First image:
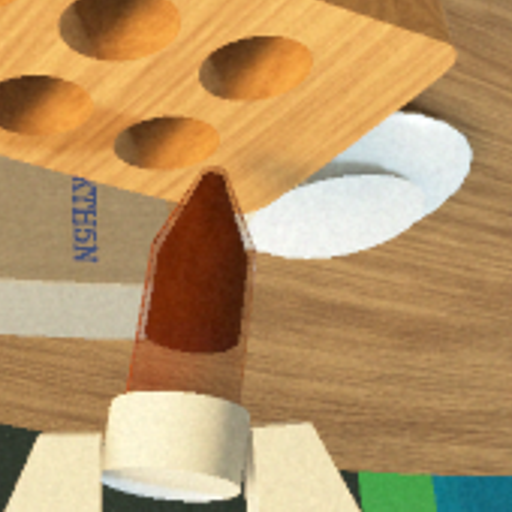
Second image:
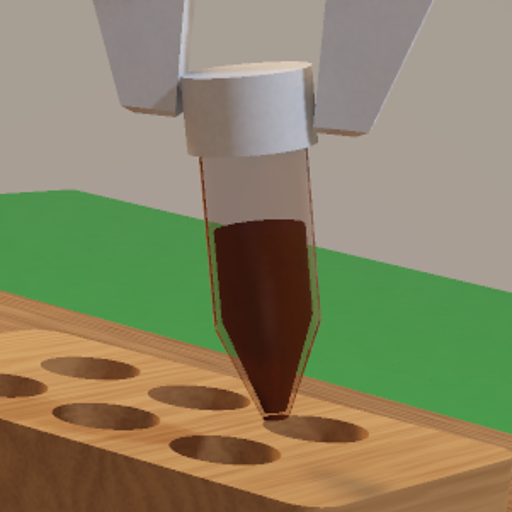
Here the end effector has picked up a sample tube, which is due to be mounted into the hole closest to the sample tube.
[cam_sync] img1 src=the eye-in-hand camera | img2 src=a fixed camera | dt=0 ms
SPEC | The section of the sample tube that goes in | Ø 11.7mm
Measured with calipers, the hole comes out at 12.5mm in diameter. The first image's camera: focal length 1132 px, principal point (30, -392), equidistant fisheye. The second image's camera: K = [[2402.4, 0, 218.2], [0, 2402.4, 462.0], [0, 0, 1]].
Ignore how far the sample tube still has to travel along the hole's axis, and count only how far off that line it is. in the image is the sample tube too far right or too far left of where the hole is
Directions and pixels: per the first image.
too far right
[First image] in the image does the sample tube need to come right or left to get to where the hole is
left
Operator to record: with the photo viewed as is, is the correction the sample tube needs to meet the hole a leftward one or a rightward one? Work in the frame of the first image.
Leftward
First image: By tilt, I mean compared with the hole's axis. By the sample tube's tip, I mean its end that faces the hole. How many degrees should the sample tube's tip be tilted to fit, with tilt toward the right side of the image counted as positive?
-10.4°
